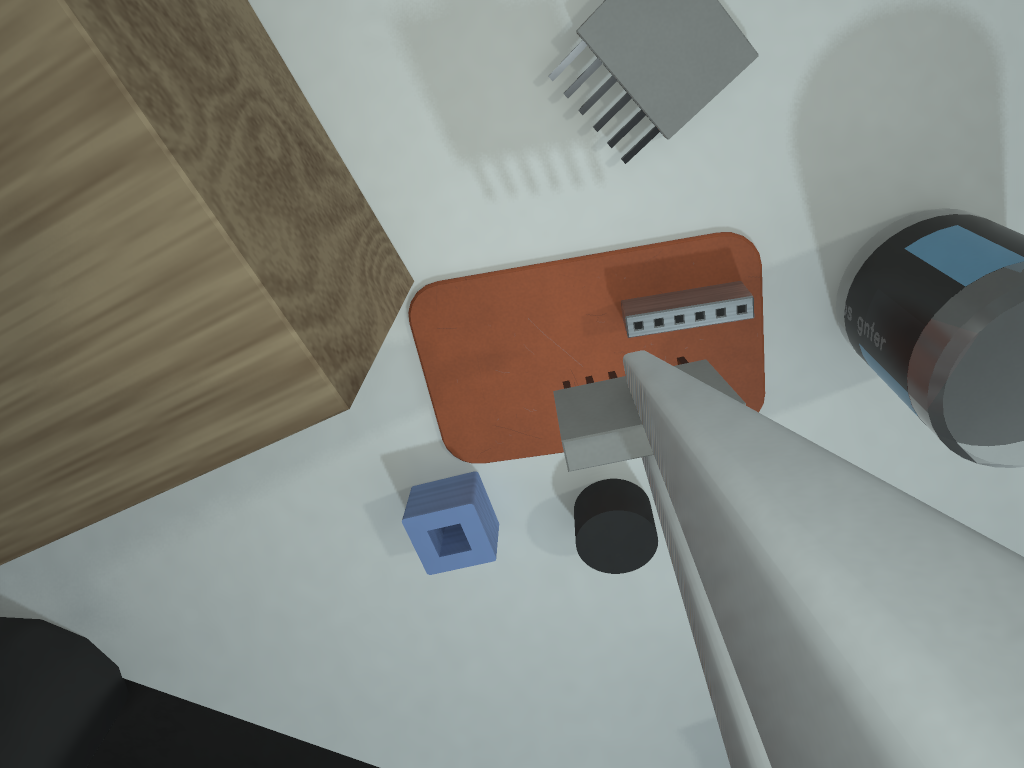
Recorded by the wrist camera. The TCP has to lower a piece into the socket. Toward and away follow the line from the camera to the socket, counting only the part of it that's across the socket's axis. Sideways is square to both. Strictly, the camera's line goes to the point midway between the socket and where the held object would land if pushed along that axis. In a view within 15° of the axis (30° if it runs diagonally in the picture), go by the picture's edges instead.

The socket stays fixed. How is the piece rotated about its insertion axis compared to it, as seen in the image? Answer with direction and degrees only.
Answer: counterclockwise 2 degrees
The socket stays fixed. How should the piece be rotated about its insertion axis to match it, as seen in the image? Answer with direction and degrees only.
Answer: clockwise 2 degrees
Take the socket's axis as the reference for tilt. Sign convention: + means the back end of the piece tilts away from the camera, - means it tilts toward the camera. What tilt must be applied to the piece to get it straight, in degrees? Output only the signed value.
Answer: +7
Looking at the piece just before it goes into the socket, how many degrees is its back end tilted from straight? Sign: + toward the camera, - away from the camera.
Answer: +7°
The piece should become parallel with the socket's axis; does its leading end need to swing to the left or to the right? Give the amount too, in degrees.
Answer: Right, 5°
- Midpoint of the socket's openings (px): (689,317)
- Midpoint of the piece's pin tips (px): (623,372)
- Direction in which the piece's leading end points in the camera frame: [0.00, -0.33, 0.94]
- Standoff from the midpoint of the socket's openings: 24.9 mm
